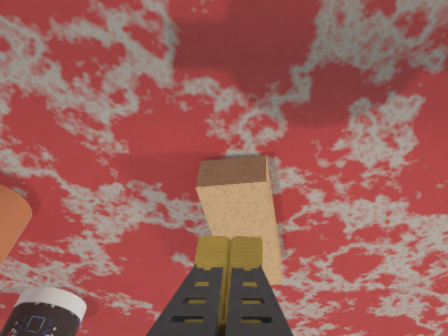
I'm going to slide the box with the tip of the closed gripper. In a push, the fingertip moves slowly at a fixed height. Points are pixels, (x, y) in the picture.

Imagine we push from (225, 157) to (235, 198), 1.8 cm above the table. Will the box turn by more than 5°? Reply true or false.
false
